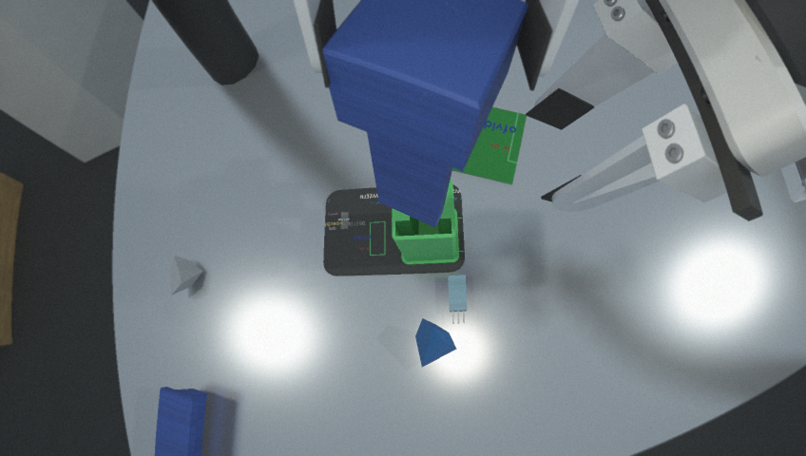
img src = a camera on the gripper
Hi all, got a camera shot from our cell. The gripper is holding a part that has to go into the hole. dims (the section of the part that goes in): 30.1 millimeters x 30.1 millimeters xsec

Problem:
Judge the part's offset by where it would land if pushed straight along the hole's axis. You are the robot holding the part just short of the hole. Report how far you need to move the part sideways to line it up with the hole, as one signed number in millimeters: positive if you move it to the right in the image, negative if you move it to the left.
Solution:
-1.0 mm
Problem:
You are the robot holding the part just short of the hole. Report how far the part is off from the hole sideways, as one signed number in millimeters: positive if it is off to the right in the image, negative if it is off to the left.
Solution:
+1.0 mm
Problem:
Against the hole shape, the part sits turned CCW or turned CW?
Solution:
CW
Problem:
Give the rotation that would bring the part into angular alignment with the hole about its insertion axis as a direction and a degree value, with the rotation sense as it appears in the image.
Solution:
anticlockwise 26 deg
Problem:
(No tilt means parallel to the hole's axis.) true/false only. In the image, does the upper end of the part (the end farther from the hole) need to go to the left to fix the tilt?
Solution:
true
